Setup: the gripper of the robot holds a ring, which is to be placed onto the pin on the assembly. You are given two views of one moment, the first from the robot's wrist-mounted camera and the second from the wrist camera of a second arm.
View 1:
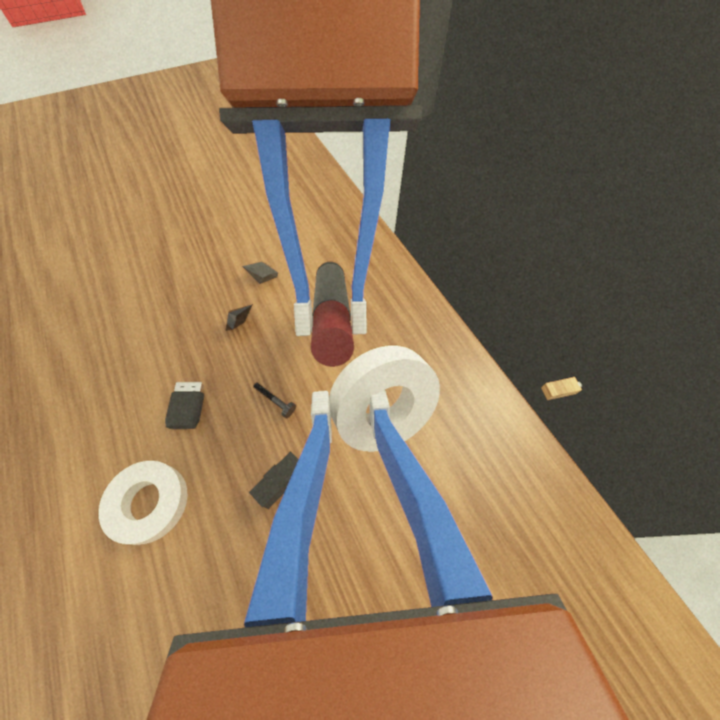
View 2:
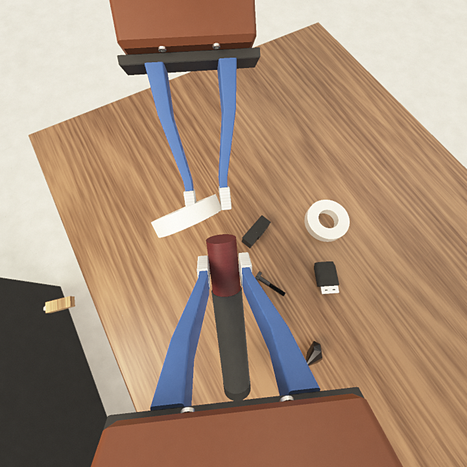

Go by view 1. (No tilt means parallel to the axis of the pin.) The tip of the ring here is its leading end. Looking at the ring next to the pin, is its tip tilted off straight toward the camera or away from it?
Its tip is tilted off toward the camera.
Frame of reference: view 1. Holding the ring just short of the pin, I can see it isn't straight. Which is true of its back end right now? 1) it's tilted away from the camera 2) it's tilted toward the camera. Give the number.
1
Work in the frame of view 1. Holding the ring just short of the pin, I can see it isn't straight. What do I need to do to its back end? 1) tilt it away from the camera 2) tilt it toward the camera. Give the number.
2
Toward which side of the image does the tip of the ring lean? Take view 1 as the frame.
Left
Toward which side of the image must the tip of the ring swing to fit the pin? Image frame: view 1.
Right
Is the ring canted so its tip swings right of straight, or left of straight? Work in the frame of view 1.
Left
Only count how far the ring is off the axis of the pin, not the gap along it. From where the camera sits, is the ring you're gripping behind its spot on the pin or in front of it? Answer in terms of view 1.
Behind
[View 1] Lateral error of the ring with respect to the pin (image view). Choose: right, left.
Right
